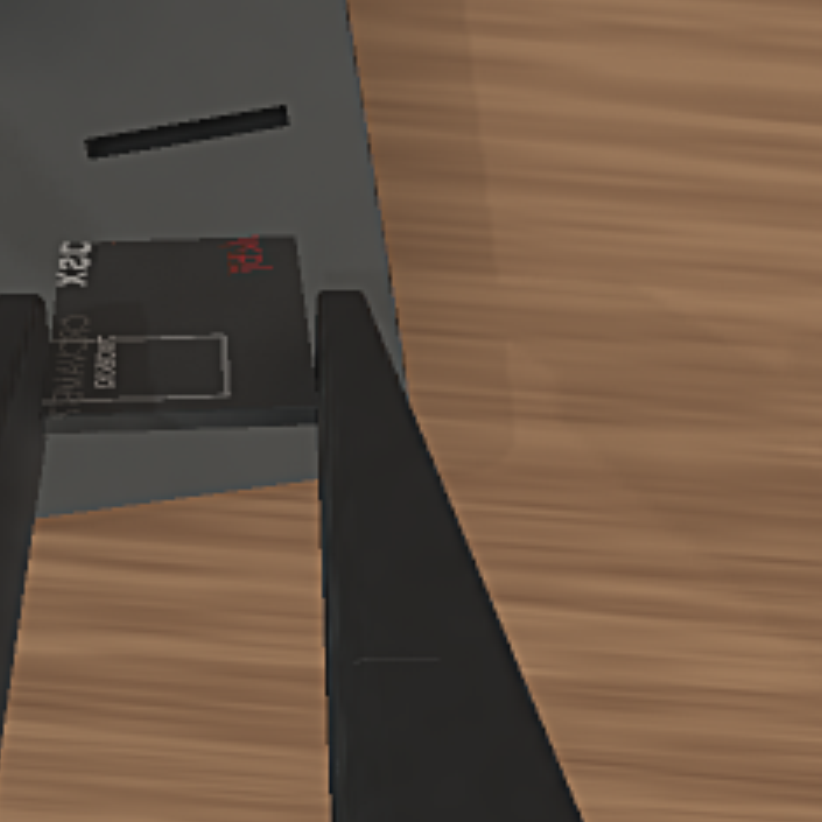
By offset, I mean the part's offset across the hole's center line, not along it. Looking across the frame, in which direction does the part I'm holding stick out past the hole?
To the right.
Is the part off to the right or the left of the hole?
It's off to the right.
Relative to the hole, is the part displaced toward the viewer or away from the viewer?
Toward the viewer
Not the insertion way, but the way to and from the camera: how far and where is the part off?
0.7 mm too close to the camera
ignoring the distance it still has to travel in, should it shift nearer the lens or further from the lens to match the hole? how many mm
further from the lens, 0.7 mm
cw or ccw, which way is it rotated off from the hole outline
cw
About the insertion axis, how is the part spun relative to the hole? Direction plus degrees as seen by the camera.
CW 10°
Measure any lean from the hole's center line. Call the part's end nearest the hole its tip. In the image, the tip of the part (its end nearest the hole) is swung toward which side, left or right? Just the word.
left
